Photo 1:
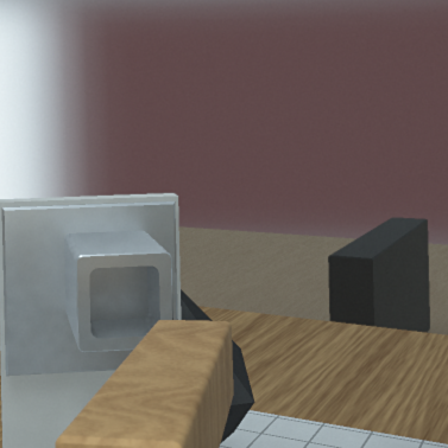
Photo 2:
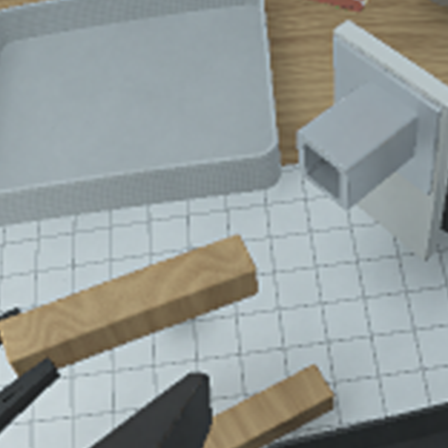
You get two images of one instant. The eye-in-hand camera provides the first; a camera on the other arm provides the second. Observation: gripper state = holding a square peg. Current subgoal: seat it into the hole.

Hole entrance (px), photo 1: [125, 302]
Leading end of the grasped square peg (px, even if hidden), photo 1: [194, 358]
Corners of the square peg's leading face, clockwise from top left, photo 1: [159, 322], [228, 324], [230, 394], [161, 391]
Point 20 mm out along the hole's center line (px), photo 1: [135, 318]
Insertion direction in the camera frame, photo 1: [-0.10, 0.00, 1.00]
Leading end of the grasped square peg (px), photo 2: [249, 263]
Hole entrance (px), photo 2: [322, 172]
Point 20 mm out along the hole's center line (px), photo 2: [287, 199]
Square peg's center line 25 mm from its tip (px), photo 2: [191, 285]
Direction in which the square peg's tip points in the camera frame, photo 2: [0.89, -0.35, 0.29]
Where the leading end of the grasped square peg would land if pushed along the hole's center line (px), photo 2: [339, 190]
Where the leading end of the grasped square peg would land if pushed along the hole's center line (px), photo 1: [157, 309]
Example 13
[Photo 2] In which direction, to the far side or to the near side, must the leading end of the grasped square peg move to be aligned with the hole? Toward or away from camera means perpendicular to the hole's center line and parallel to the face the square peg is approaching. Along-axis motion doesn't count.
Far side
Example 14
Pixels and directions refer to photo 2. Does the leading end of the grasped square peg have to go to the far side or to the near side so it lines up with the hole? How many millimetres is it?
2.4 mm to the far side
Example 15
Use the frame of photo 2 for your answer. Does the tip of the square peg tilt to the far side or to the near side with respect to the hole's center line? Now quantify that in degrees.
5° to the near side
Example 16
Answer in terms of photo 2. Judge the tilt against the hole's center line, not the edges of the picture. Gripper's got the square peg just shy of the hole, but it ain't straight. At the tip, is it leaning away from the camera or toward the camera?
Toward
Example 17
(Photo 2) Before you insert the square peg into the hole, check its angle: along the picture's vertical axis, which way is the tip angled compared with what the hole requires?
Down
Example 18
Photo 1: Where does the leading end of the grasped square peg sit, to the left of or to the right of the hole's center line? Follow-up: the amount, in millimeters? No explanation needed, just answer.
10.4 mm right
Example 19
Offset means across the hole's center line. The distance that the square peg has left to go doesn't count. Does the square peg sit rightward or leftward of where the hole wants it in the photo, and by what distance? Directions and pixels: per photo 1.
Rightward, 10.4 mm
